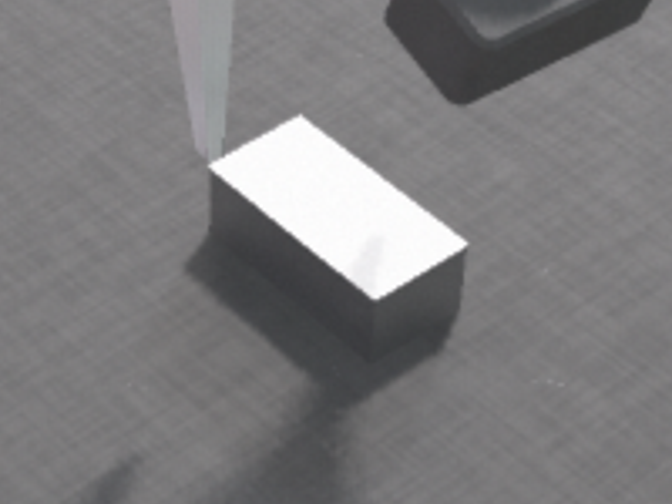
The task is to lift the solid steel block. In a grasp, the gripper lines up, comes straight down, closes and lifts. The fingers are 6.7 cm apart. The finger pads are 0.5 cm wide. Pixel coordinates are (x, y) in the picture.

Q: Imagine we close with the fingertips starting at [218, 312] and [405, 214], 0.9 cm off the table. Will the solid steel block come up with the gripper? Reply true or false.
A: true
